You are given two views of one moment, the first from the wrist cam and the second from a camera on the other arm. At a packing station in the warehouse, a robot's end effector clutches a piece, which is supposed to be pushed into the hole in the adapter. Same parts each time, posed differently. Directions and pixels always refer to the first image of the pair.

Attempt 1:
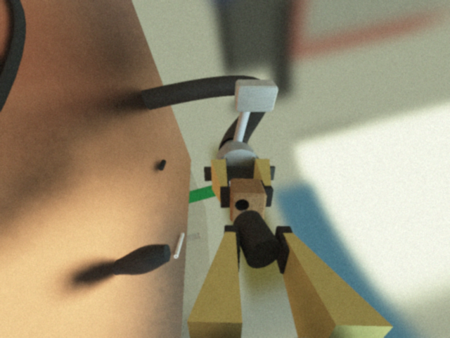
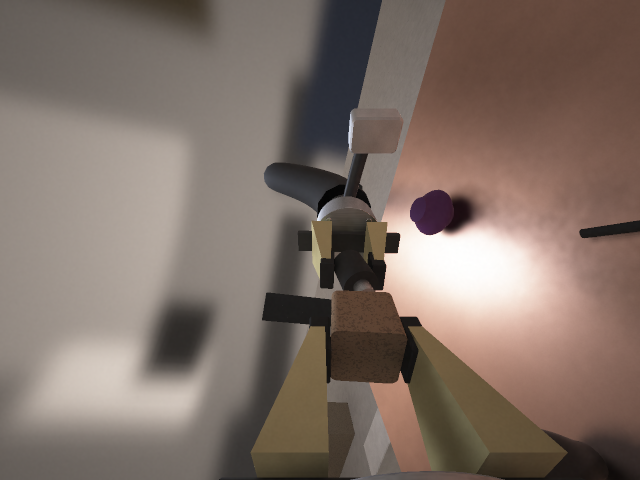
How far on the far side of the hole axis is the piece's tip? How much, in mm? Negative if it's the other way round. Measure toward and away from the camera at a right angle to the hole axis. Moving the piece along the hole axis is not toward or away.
2.0
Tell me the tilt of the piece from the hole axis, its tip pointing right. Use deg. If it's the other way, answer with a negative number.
-15
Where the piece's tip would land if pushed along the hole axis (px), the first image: (242, 207)
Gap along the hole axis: 9.6 mm

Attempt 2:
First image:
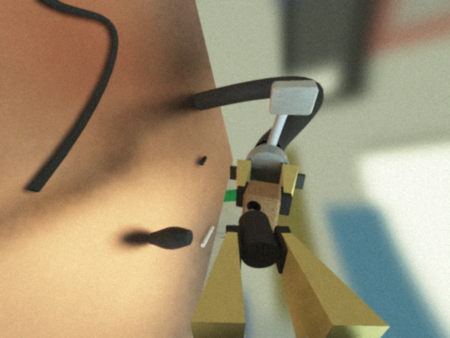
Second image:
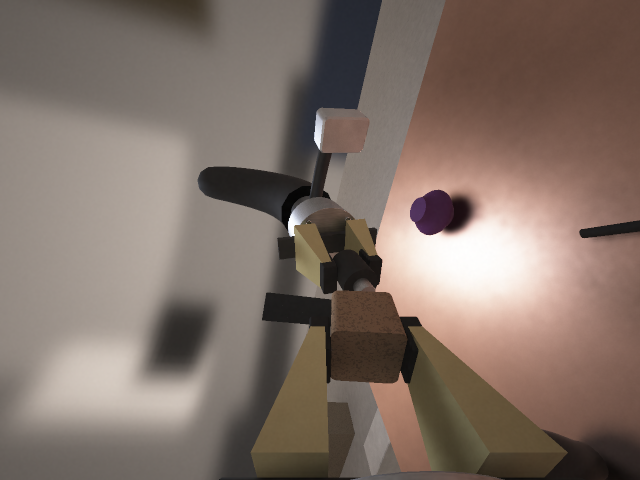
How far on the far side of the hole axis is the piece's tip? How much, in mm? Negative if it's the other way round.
0.4
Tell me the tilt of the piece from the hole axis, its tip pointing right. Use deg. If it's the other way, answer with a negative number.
-18
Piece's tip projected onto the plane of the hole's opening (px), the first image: (253, 207)
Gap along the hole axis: 8.9 mm

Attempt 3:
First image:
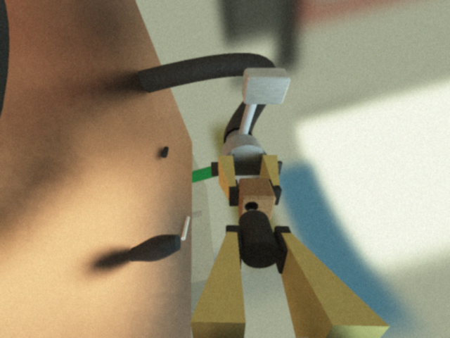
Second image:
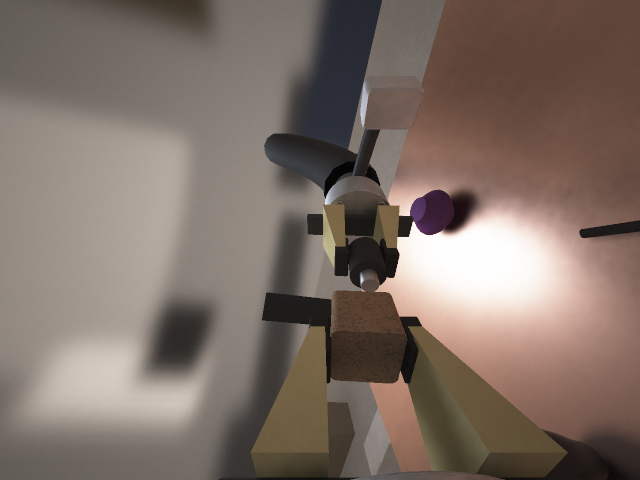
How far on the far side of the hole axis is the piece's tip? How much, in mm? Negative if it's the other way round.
-3.8
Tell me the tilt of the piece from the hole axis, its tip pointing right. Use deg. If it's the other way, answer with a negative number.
-2
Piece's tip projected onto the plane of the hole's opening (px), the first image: (250, 203)
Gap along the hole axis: 11.3 mm

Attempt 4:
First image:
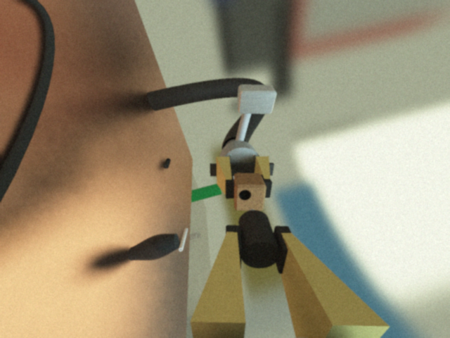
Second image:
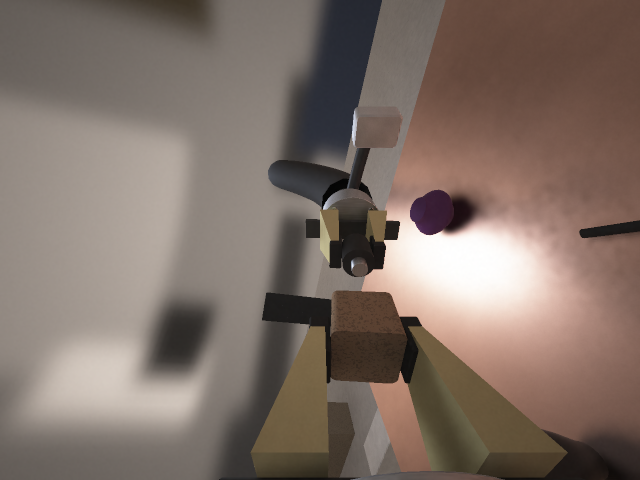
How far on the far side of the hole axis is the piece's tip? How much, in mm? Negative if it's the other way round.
-1.6
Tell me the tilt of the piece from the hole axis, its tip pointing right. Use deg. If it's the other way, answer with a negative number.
0
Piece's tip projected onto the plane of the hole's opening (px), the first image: (247, 193)
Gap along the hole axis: 28.8 mm

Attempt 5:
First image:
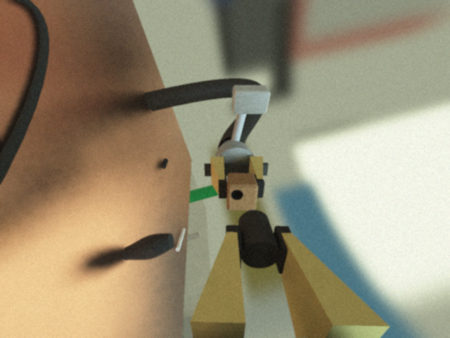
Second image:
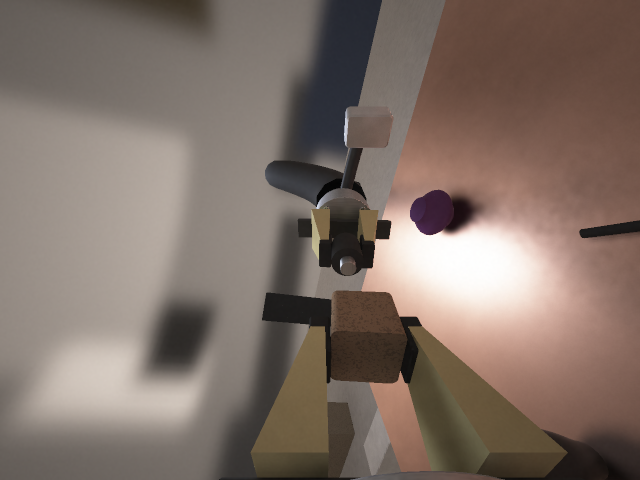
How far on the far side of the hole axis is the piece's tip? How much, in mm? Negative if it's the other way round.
-0.6
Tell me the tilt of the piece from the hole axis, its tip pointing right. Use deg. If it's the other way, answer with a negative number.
0
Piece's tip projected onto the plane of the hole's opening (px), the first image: (247, 193)
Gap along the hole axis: 29.5 mm

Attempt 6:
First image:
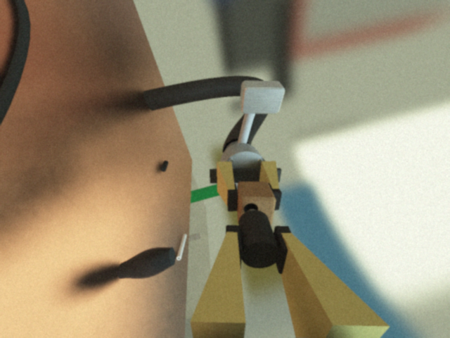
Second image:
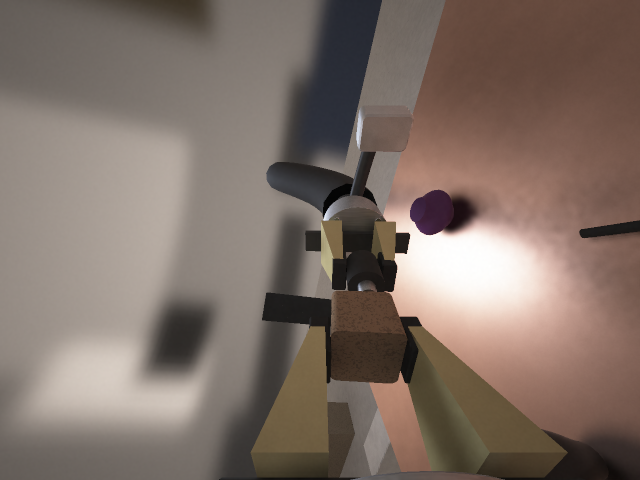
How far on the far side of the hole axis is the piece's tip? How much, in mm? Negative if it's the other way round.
0.0
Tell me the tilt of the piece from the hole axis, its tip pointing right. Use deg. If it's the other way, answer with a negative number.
0
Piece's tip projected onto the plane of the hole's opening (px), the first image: (250, 209)
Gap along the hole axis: 6.1 mm
